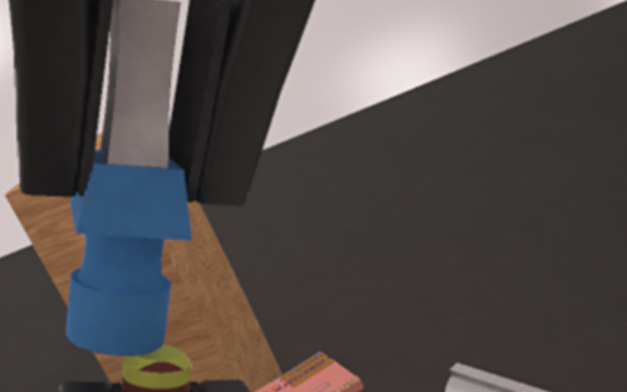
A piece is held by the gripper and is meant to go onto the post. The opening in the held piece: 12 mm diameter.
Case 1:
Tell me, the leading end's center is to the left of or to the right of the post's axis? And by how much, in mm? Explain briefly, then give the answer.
Leading end at (115, 337), post at (157, 351)
Gap along the axis ≈ 0.8 mm
Pushed straight on, it lands at (114, 342)
Its miss has a component of 43.1 px to the left
Scale that way ≈ 6.11 px/mm
Offset = 43.1 / 6.11 = 7.1 mm
Answer: left, 7.1 mm
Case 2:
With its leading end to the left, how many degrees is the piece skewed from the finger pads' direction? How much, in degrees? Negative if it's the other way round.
0
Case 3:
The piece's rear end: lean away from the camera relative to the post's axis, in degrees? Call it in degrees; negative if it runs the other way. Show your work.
If it were straight, the piece would be seen about 72° from end-on
It's seen about 69° from end-on
Its rear end leans 72 - 69 = 3° nearer to the camera, so its leading end points further from the camera
Answer: -3
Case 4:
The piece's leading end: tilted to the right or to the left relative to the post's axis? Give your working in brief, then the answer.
Leading end at (115, 337)
50 mm back along its center line: (141, 29)
If it were straight, that would be at (121, 29)
The difference has a component of 20.2 px to the right
At about 6.43 px/mm, that's 20.2 / 6.43 = 3.1 mm
Its rear end leans asin(3.1 / 50) = 4° that way, so its leading end points to the left
Answer: left
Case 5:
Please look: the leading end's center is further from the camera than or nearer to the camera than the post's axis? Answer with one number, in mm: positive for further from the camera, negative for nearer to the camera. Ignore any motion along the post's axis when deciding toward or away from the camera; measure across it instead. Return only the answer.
4.2
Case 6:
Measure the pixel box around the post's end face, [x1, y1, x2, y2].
[133, 344, 182, 360]
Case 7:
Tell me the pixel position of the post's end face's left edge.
(133, 351)
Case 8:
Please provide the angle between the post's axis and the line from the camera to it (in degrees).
71°
